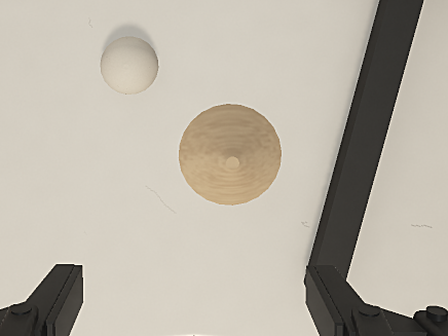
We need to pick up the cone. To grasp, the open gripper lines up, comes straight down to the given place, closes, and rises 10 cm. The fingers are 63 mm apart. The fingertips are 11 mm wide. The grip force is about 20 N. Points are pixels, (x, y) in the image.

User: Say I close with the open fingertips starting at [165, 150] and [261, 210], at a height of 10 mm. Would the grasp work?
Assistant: No
